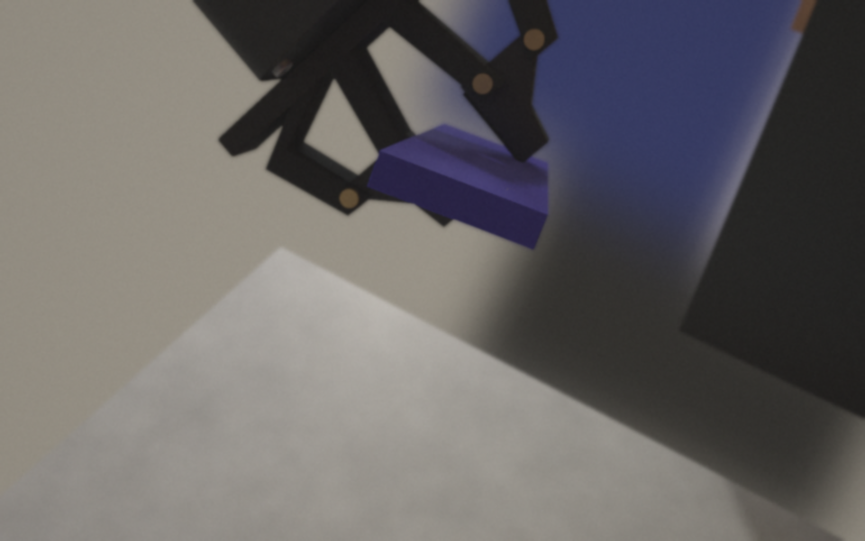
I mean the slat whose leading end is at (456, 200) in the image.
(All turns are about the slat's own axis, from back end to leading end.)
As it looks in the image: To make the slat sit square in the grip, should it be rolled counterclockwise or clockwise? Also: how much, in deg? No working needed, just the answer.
clockwise, 30 degrees
